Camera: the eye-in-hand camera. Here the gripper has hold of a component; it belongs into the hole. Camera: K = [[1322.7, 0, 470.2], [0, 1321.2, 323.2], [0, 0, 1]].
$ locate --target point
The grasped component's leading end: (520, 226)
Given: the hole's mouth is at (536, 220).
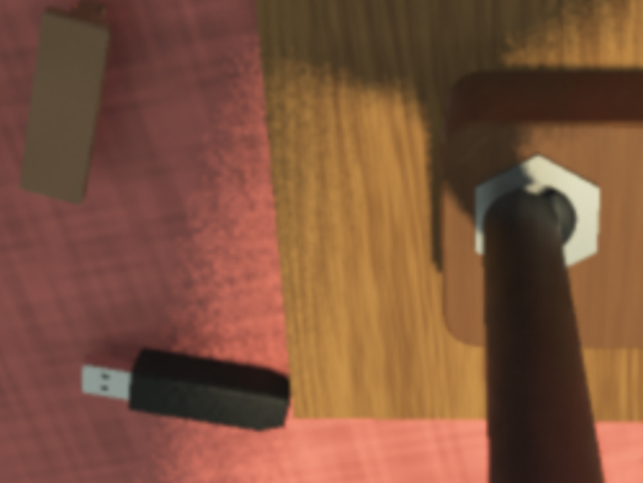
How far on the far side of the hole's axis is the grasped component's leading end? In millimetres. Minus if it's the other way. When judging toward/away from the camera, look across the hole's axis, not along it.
+0.7
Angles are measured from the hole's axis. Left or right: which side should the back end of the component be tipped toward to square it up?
Left
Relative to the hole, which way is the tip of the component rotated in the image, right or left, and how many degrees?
Left, 2 degrees
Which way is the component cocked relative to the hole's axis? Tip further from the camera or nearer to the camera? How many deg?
further, 7 degrees
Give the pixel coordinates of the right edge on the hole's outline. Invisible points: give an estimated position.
(577, 219)
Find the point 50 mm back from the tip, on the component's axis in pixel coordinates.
(531, 331)
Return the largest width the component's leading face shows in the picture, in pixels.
77 px
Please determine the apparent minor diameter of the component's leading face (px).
72 px
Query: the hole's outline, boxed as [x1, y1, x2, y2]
[496, 184, 576, 255]
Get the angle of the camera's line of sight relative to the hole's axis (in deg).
27 degrees
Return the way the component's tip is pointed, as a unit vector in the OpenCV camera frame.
[0.00, -0.41, 0.91]
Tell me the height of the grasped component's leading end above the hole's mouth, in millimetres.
1.1 mm
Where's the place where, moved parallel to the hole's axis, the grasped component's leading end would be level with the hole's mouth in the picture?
(520, 224)
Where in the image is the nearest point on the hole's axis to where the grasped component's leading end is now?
(536, 223)
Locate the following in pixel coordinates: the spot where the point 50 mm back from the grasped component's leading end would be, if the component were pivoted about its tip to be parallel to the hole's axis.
(522, 365)
